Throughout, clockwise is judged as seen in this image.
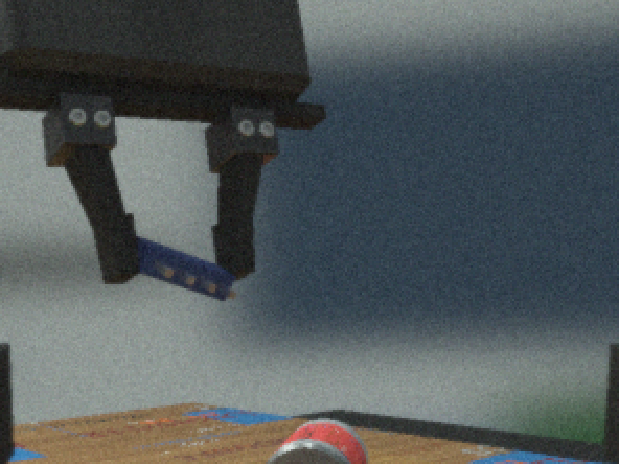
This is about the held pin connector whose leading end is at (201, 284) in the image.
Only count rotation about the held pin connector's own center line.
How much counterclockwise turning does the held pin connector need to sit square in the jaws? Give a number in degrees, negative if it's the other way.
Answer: 19

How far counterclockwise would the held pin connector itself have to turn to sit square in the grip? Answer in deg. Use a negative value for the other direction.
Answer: 19
